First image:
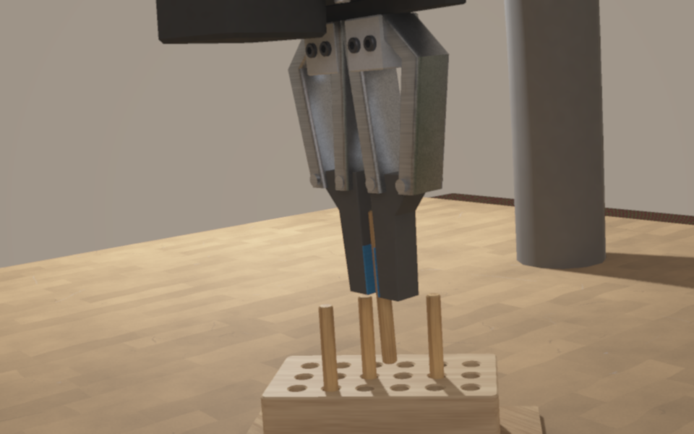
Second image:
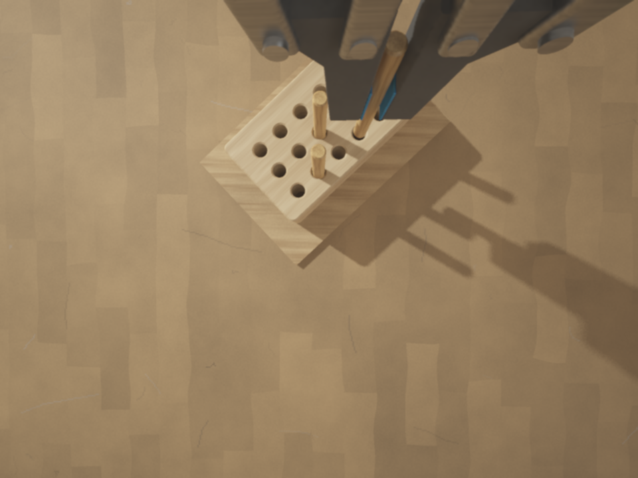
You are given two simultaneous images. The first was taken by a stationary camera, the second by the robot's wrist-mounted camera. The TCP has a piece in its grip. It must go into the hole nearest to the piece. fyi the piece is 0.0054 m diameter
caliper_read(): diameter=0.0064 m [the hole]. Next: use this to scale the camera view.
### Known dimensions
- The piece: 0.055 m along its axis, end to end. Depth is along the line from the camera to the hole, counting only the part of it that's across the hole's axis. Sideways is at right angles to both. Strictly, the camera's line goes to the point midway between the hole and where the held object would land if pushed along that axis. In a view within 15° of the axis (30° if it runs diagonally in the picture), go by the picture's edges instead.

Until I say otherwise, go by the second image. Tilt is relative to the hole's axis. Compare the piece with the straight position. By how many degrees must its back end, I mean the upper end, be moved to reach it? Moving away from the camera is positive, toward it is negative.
+2.1°

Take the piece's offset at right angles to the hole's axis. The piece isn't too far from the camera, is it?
No, it isn't.
